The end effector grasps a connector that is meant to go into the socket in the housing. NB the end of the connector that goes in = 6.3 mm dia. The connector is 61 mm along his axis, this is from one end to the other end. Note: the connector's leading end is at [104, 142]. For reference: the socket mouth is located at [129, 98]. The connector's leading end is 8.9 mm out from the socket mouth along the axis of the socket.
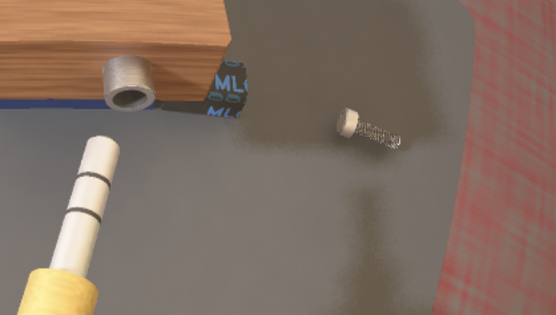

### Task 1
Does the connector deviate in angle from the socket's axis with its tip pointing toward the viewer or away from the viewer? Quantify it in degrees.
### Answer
10 degrees away

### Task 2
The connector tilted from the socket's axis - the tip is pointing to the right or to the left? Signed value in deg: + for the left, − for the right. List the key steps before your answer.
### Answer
Tip at [104, 142]
30 mm back along its center line: [63, 285]
If it were straight, that would be at [111, 298]
The difference has a component of 45.8 px to the left
At about 5.86 px/mm, that's 45.8 / 5.86 = 7.8 mm
Its back end leans asin(7.8 / 30) = 15° that way, so its tip points to the right
Answer: -15
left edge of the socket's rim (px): [112, 100]
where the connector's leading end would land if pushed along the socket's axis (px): [102, 102]
